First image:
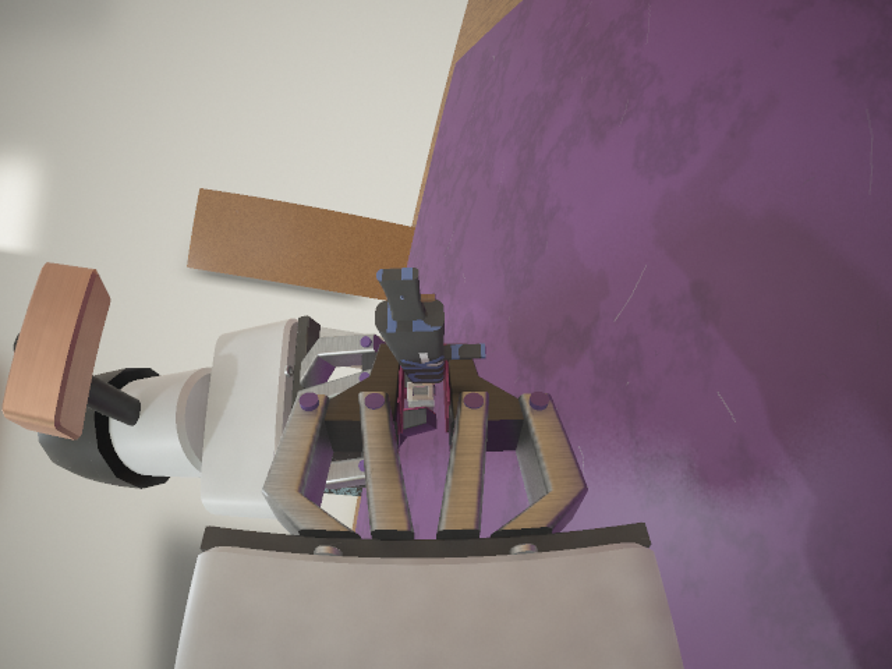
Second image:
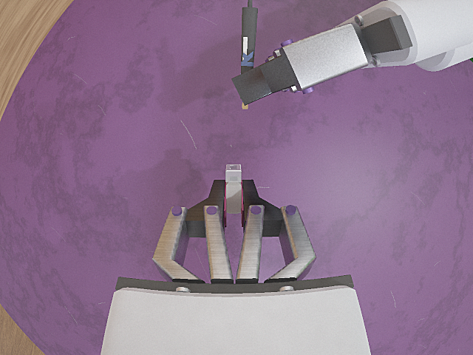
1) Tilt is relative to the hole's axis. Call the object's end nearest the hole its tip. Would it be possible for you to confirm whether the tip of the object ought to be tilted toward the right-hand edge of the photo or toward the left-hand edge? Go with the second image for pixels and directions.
It ought to be tilted toward the right-hand edge.
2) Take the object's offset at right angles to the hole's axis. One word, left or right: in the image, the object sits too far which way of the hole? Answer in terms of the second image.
right
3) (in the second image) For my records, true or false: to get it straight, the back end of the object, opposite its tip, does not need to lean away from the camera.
False
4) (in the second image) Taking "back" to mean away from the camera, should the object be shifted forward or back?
forward
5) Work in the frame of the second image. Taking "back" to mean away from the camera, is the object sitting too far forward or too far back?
too far back
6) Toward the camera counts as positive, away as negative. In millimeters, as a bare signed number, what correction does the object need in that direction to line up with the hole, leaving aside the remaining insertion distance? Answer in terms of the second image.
2
